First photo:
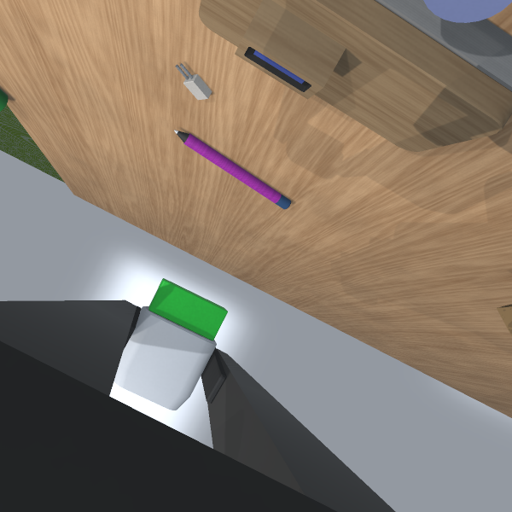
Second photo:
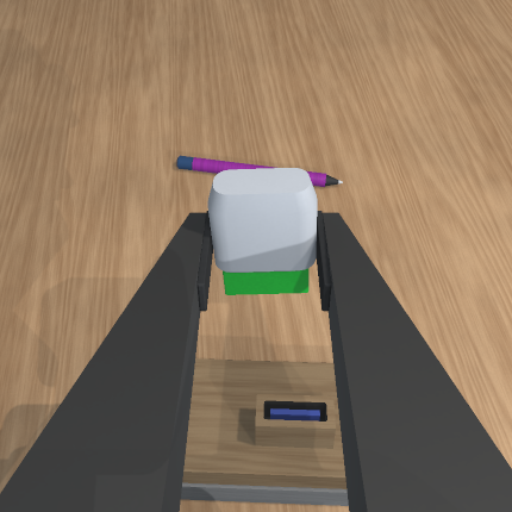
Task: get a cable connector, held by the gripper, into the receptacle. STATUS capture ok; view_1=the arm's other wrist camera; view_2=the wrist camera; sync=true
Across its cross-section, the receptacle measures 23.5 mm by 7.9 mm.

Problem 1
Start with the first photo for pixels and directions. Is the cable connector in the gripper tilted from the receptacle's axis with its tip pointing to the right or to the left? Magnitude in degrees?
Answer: left, 3 degrees
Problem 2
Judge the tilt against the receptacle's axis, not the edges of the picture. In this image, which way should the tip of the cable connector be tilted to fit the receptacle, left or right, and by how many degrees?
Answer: Right, 3 degrees
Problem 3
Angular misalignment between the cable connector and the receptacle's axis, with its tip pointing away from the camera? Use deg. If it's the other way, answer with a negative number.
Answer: 3
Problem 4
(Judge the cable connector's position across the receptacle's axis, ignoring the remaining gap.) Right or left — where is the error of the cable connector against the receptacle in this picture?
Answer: Right
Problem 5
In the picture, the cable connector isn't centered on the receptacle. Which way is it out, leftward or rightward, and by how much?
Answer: Rightward, 11.8 mm
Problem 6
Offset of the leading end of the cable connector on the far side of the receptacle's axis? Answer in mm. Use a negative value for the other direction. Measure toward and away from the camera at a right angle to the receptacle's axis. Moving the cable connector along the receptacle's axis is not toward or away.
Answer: -9.6
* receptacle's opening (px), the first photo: (277, 70)
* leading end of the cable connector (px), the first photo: (195, 294)
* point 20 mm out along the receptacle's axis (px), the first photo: (246, 127)
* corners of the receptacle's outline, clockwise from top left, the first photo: (249, 45), (312, 85), (303, 92), (243, 55)
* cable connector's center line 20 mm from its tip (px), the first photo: (167, 348)
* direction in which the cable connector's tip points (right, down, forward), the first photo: [0.44, -0.89, -0.08]
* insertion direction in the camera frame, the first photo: [0.48, -0.87, -0.13]
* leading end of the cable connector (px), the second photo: (266, 284)
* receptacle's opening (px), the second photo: (295, 410)
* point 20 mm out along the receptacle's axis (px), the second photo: (297, 377)
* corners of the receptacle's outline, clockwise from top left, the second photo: (264, 400), (326, 402), (327, 421), (263, 419)
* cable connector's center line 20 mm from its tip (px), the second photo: (264, 231)
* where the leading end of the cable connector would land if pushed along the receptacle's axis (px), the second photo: (266, 437)
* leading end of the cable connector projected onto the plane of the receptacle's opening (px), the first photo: (317, 76)
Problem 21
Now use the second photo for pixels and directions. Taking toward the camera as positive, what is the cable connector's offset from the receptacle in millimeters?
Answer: 11.2 mm
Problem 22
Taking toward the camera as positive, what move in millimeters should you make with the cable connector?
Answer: -11.2 mm
